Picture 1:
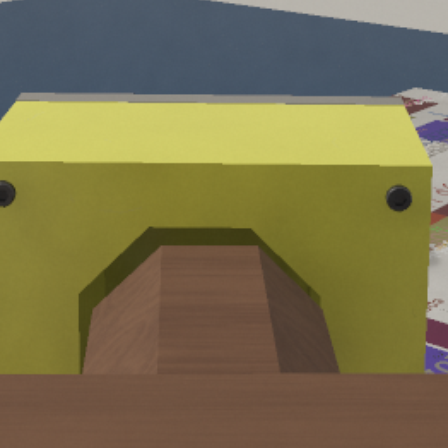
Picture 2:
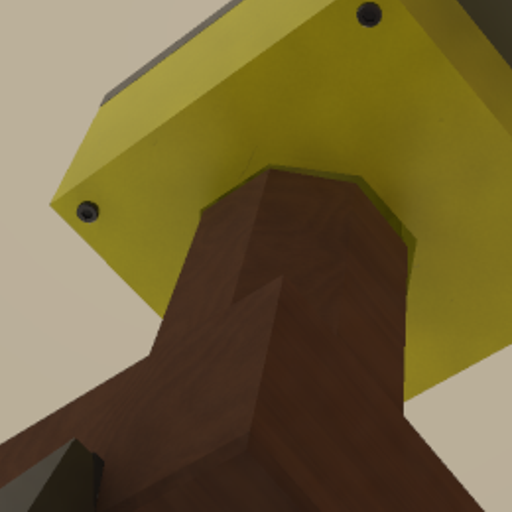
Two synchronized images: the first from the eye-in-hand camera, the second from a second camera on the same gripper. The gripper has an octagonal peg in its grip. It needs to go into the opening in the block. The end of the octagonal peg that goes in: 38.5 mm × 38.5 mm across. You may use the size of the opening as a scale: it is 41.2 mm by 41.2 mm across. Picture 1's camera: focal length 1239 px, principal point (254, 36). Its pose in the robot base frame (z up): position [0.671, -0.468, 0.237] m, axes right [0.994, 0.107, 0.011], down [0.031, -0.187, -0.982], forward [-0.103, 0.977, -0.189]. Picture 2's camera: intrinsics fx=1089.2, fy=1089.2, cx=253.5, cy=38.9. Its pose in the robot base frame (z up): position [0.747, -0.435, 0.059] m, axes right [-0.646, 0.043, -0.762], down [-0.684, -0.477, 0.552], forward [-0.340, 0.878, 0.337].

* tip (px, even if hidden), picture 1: (207, 351)
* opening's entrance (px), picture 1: (199, 342)
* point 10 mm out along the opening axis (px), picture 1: (196, 368)
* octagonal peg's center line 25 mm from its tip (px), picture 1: (211, 426)
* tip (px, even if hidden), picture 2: (299, 262)
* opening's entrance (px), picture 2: (303, 261)
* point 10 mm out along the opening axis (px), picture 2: (299, 294)
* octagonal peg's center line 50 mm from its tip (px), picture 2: (263, 447)
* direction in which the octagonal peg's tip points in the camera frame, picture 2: [0.15, -0.35, 0.92]
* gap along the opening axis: 2 mm
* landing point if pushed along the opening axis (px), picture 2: (300, 255)
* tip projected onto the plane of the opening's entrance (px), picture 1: (207, 345)

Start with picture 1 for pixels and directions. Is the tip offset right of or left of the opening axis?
right

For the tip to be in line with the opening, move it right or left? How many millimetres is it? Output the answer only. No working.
left, 1 mm

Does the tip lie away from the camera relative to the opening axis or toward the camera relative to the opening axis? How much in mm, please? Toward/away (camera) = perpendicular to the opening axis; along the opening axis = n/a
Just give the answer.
0 mm

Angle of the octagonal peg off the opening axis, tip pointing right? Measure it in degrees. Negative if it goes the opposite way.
-4

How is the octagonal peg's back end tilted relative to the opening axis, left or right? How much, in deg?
right, 4°

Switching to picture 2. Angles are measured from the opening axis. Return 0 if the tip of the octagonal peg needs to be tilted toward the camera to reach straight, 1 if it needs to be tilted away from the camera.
0

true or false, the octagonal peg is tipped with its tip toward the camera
false

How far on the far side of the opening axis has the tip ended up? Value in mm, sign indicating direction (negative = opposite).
-1

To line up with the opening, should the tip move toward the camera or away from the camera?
away

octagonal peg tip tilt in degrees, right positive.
2

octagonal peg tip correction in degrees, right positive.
-2
